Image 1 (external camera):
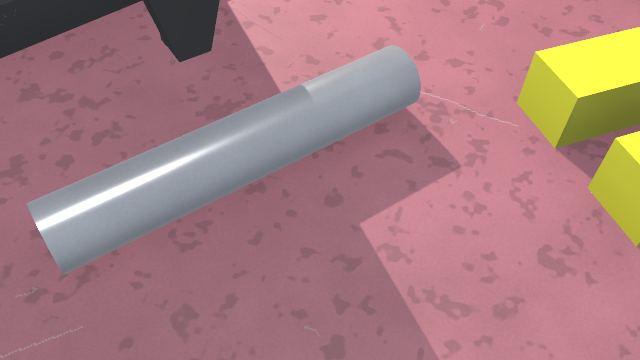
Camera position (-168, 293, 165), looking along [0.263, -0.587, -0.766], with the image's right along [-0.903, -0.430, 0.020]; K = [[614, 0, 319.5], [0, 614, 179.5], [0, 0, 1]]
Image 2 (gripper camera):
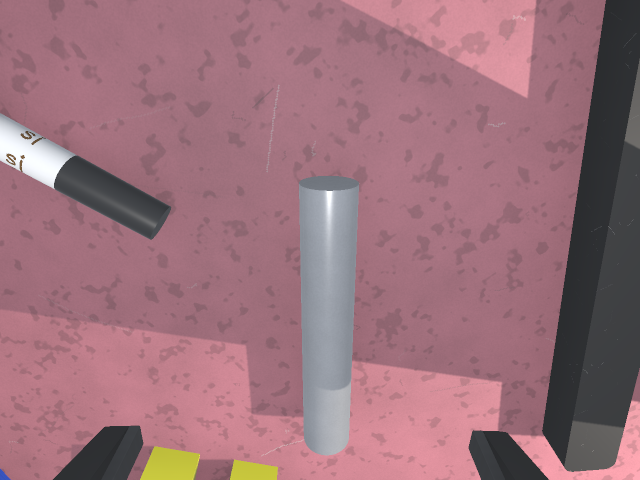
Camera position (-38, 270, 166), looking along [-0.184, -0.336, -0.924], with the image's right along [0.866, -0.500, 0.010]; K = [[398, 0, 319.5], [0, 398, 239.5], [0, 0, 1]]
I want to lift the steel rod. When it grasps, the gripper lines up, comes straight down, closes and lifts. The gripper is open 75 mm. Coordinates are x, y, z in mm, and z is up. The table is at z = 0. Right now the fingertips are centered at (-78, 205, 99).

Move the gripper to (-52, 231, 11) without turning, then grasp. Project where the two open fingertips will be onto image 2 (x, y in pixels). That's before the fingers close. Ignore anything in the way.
(239, 184) and (426, 188)

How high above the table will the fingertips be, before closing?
11 mm

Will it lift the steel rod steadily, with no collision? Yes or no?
No
